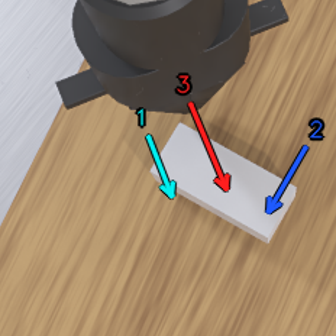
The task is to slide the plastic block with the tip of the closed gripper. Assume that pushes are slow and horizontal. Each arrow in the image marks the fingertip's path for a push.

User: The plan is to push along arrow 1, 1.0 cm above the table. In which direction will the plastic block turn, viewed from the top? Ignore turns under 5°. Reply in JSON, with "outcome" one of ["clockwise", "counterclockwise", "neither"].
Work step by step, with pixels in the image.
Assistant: The push goes from (148, 136) to (171, 195).
In the image, it goes mostly down.
The center of mass is at (224, 184).
The push's line passes left of the center of mass.
Pushing down, left of the center of mass, turns it counterclockwise.
Answer: {"outcome": "counterclockwise"}
